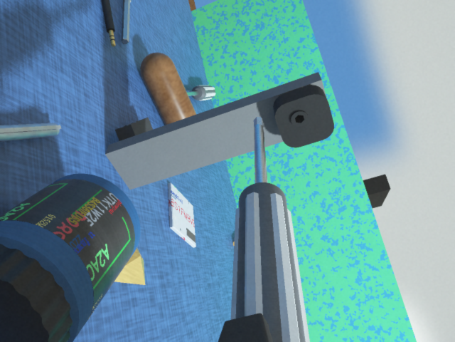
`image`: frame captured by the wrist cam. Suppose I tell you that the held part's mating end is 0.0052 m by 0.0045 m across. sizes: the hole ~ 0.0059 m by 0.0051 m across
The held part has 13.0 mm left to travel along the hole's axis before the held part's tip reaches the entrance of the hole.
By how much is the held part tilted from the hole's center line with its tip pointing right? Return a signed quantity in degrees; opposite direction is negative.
1
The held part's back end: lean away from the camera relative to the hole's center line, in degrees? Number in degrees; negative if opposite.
-7
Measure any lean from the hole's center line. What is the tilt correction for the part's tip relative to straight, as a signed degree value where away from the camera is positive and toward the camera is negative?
-7°
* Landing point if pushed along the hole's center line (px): (256, 108)
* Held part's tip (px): (258, 120)
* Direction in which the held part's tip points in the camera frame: [0.05, -0.52, 0.85]
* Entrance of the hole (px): (299, 119)
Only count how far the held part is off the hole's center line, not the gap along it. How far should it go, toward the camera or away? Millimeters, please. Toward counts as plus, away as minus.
-12.6 mm
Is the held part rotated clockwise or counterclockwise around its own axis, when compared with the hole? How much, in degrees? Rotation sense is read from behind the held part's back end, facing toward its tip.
Unclear from this view: somewhere between 20° clockwise and 11° counterclockwise. A closer look or another angle would help.
